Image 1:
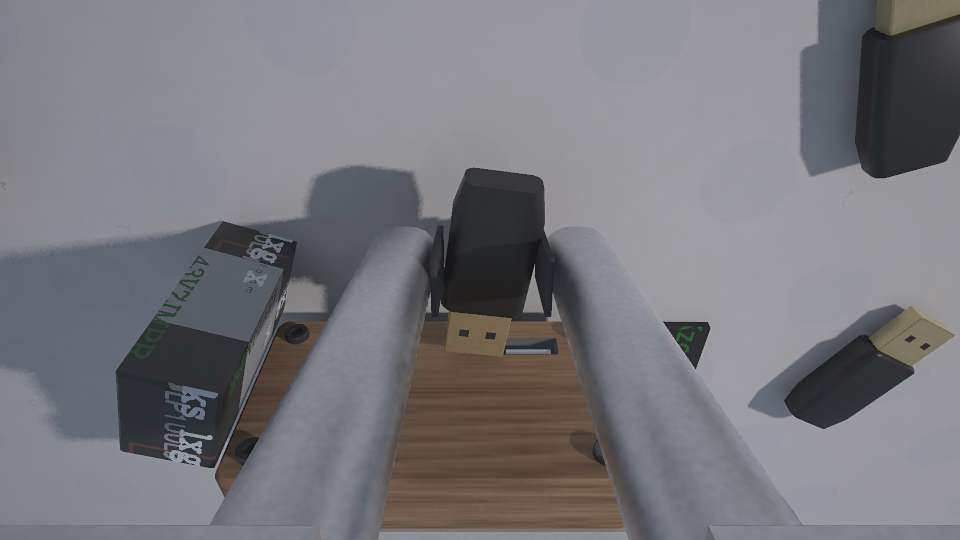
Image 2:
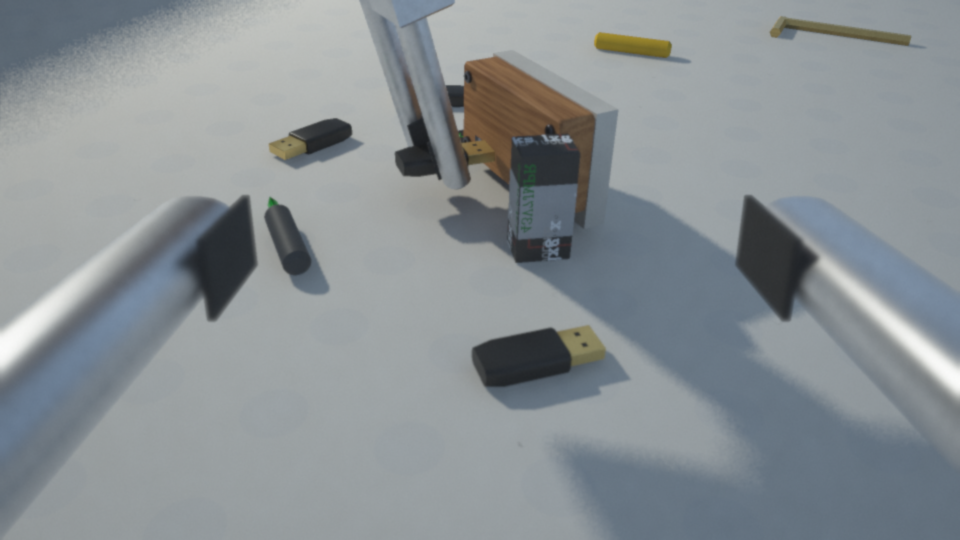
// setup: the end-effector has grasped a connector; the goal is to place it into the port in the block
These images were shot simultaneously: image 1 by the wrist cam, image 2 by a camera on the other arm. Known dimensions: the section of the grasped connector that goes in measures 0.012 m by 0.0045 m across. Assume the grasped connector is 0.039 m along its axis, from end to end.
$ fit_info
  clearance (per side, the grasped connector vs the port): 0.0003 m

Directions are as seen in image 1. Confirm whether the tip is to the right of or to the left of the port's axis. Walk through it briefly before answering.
Tip at [473, 346], port at [528, 346]
Gap along the axis ≈ 2.9 mm
Pushed straight in, it lands at [473, 356]
Its miss has a component of 54.3 px to the left
Scale that way ≈ 4.74 px/mm
Offset = 54.3 / 4.74 = 11.5 mm
Answer: Left
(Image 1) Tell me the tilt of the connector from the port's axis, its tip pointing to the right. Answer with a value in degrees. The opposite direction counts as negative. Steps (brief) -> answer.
Tip at [473, 346]
30 mm back along its center line: [496, 224]
If it were straight, that would be at [472, 222]
The difference has a component of 24.1 px to the right
At about 5.78 px/mm, that's 24.1 / 5.78 = 4.2 mm
Its back end leans asin(4.2 / 30) = 8° that way, so its tip points to the left
Answer: -8
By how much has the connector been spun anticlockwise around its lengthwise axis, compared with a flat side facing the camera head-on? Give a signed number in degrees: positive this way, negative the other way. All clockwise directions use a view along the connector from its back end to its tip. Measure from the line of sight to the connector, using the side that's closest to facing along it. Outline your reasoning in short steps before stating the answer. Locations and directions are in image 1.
Across its tip, its midline runs from [444, 343] to [502, 349]
Square to the camera, that would run from [444, 341] to [502, 352]
So it's rolled about 7° anticlockwise
Answer: 7
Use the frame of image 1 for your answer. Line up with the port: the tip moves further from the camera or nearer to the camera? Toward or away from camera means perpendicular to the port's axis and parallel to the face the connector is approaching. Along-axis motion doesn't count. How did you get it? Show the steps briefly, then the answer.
Image 1: tip at [473, 346], port at [528, 346]
Image 2: tip at [489, 150], port at [482, 145]
Let g be the gap along the axis, d the offset away from image 1's camera, and s the offset to the right in image 1
s ≈ -11.4 mm
In image 1 it looks -1.1 mm out along the axis: 0.71 g + 0.7 d + 0.05 s = -1.1
In image 2 it looks 2.7 mm across the axis (down is positive): 0.85 d - 0.52 s = 2.7
Solving: g = 3.0 mm, d = -3.8 mm
Answer: Further
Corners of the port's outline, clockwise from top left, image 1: [498, 337], [556, 337], [558, 354], [499, 354]
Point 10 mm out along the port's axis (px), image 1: [530, 310]
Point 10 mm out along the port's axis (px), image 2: [461, 150]
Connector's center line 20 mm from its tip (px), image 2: [443, 157]
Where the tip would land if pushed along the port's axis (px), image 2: [495, 149]
